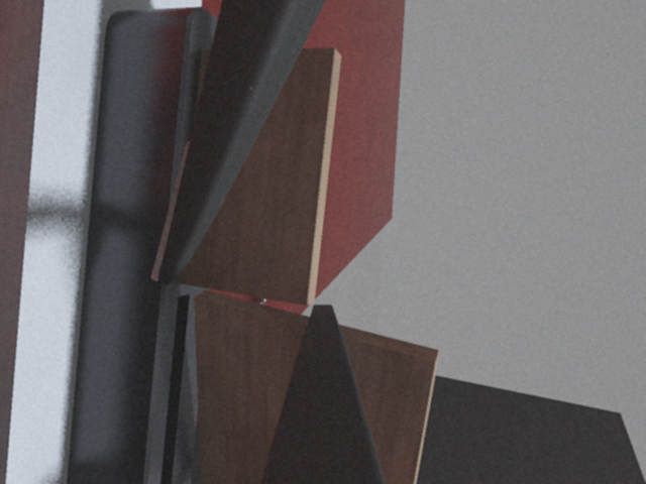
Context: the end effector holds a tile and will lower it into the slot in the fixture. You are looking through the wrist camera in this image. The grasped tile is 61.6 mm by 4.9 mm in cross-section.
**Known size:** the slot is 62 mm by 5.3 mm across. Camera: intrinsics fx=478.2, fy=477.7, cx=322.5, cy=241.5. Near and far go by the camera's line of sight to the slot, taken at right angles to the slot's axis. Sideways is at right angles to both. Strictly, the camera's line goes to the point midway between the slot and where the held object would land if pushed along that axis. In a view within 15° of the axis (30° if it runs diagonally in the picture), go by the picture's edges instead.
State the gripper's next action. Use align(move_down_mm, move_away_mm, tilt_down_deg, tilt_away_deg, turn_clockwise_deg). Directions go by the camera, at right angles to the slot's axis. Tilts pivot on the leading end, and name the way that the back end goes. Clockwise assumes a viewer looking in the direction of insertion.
align(5.7, -2.6, -4, -2, 18)
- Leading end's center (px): (202, 391)
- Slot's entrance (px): (173, 406)
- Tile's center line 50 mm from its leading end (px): (374, 450)
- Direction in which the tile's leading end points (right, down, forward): [-0.93, -0.19, 0.32]
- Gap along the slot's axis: 5.6 mm
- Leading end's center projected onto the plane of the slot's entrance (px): (185, 387)
